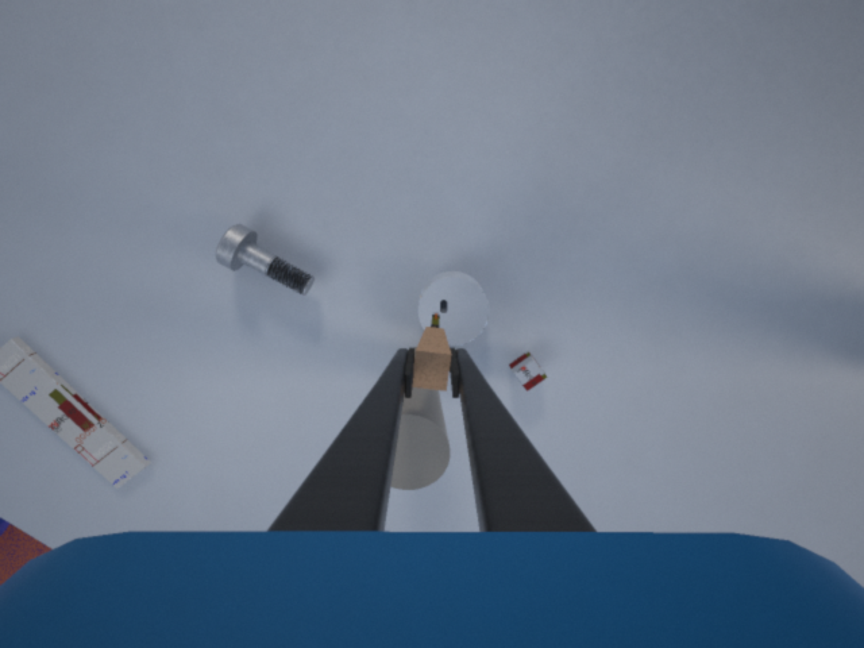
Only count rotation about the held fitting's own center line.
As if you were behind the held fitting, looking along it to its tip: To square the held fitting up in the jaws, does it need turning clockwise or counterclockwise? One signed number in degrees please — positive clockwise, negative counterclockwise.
-6
